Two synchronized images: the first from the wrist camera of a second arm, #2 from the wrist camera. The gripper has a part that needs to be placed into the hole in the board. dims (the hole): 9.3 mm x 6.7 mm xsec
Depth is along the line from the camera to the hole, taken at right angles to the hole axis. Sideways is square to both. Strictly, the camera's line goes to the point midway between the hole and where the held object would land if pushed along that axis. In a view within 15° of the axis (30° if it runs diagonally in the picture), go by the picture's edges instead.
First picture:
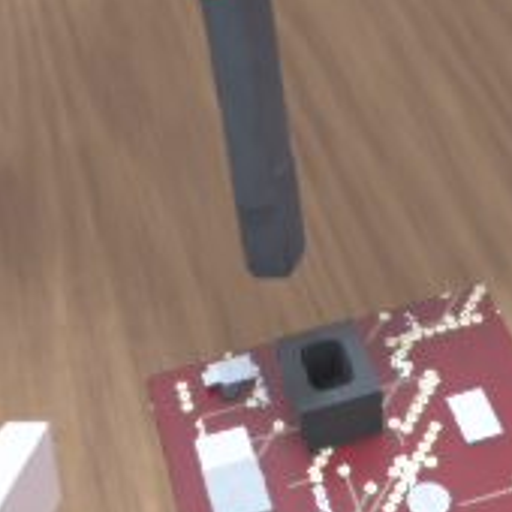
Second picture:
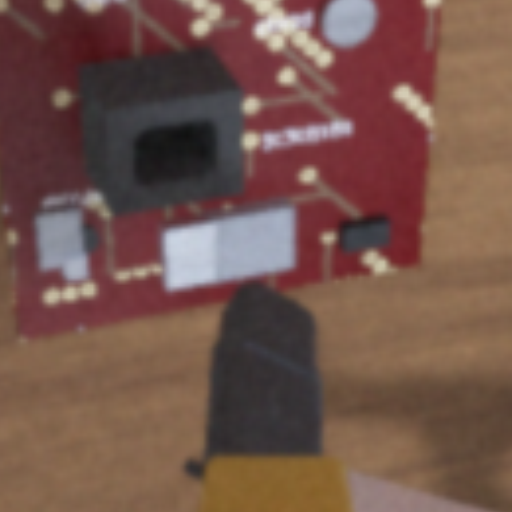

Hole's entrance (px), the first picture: (326, 363)
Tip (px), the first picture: (278, 266)
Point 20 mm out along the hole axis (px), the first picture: (316, 266)
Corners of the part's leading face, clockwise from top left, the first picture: (268, 254), (304, 254), (288, 278), (250, 278)
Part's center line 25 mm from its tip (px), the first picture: (245, 55)
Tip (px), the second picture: (268, 311)
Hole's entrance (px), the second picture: (176, 154)
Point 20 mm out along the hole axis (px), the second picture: (238, 249)
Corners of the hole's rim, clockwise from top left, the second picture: (133, 132), (217, 118), (218, 175), (135, 189)
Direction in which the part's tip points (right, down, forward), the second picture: [0.01, -0.63, 0.78]
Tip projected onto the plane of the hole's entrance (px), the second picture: (193, 195)
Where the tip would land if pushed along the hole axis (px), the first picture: (295, 382)
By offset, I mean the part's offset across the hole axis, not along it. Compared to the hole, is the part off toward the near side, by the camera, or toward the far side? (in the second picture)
Toward the far side, 5.6 mm.
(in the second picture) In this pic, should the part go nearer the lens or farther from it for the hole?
Nearer
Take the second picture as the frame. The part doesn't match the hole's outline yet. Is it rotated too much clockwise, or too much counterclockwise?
It's rotated too much clockwise.
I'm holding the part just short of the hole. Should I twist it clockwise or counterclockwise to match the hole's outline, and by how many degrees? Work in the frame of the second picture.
Counterclockwise, 31 degrees.
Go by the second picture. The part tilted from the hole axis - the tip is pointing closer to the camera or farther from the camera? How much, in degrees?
Farther, 13°
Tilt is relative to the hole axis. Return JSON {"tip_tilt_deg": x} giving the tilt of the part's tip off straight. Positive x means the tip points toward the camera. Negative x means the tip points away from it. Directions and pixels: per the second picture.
{"tip_tilt_deg": -13}
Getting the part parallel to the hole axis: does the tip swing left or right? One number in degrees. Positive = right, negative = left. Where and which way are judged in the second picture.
-17
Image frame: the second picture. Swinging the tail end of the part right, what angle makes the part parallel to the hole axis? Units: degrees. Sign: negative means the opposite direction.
+17
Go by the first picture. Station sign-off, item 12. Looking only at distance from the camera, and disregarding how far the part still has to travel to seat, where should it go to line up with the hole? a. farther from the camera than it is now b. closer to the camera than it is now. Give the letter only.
a
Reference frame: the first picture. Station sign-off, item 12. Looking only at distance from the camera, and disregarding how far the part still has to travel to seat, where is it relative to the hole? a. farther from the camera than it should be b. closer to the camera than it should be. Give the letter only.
b
